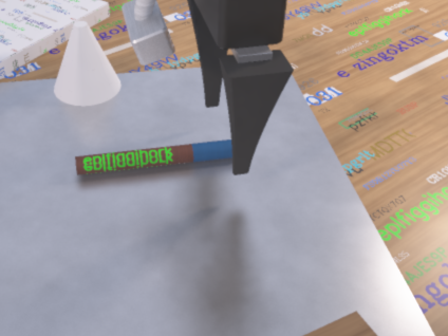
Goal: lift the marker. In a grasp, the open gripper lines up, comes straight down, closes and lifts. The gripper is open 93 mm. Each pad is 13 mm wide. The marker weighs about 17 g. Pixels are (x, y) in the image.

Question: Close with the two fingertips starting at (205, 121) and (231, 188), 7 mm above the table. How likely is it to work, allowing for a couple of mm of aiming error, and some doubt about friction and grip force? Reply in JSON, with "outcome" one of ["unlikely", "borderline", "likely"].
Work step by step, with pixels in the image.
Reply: Way in: clear.
The fingers overlap it by 10 mm from their tips.
Width at the pads: 15 mm
Once gripped, the pads press on it head-on.
Weight: about 17 g
Center of mass: (158, 156), 52 mm horizontally from the middle of where it's gripped
The pads can hold that.
Answer: {"outcome": "likely"}
